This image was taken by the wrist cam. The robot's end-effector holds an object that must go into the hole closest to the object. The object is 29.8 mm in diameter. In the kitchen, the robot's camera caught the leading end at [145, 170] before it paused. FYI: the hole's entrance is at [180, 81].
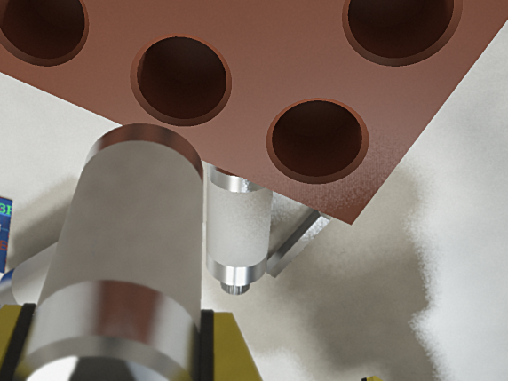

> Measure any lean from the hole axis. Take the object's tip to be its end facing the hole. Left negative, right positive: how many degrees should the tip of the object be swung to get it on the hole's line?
6°
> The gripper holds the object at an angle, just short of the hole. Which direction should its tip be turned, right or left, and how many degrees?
Right, 6 degrees
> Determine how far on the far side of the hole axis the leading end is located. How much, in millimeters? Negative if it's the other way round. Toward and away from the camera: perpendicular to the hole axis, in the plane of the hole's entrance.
-2.9
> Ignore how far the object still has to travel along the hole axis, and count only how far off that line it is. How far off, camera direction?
2.9 mm too close to the camera.
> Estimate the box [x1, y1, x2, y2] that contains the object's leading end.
[94, 126, 196, 210]
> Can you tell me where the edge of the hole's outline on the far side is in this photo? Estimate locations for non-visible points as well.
[167, 118]
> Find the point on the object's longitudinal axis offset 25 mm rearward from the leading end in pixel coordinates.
[133, 236]
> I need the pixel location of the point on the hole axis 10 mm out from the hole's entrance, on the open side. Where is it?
[175, 95]
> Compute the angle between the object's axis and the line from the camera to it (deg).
36°
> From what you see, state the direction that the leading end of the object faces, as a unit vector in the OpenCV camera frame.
[0.03, -0.50, 0.86]
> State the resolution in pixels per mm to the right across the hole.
2.9
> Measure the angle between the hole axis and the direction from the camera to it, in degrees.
27°
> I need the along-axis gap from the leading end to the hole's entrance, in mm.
58.3 mm
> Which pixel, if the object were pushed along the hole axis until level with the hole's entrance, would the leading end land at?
[180, 73]
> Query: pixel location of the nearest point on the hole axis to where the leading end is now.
[145, 180]
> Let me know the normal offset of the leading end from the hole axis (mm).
3.1 mm
